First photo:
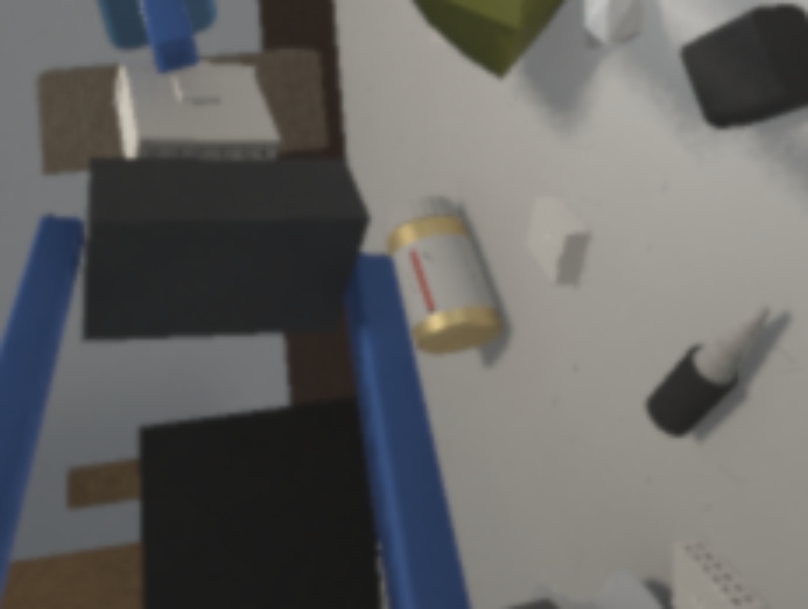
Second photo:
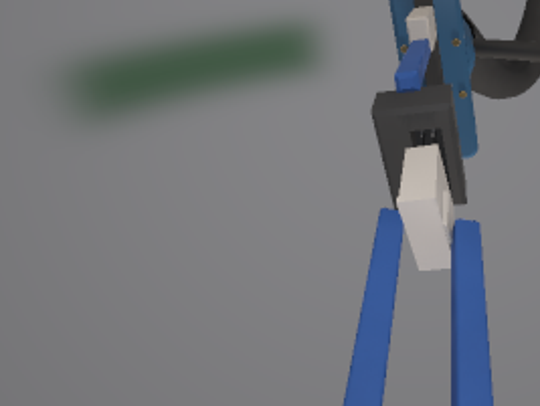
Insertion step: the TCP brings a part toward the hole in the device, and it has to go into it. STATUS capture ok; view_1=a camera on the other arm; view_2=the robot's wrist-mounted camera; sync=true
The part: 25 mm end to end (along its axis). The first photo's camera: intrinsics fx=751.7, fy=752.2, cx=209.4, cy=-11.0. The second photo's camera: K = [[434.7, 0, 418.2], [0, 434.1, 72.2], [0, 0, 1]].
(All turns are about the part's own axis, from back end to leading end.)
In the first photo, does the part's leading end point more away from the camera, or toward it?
toward
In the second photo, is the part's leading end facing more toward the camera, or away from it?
away
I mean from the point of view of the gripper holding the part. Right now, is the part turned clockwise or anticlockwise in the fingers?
anticlockwise
